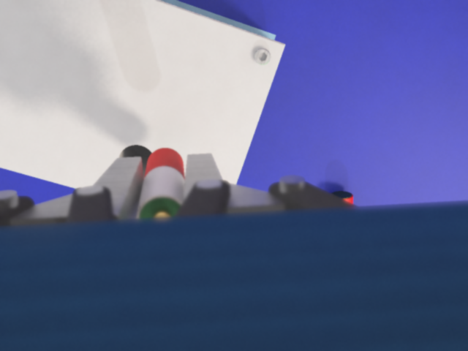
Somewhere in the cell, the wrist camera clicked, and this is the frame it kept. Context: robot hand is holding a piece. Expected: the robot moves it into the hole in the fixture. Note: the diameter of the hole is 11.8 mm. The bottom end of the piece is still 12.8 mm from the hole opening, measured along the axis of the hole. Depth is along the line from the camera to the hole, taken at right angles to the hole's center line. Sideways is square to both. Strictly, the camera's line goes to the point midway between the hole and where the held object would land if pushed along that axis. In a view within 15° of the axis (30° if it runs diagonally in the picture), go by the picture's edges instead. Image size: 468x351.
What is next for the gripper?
Swing the piece's tail end 2° left and 3° away from the camera, pivoting on its tip. Move the piece 8.3 mm left and 6.4 mm away from the camera. Then slide it straight in.
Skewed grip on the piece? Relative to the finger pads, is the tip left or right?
left
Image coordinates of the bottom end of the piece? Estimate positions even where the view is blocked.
(165, 164)
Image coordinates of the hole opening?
(136, 162)
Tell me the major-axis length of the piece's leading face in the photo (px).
35 px
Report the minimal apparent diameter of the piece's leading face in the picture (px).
33 px
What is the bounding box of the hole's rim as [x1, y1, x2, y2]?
[118, 144, 155, 180]
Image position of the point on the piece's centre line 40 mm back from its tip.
(162, 212)
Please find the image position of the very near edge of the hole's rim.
(142, 145)
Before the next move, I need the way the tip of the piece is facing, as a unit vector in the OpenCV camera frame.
[-0.12, -0.27, 0.95]
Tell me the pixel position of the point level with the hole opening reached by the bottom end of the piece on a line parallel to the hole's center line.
(168, 153)
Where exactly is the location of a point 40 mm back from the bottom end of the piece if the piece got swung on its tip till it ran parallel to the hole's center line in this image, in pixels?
(152, 220)
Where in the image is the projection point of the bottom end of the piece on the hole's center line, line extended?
(131, 175)
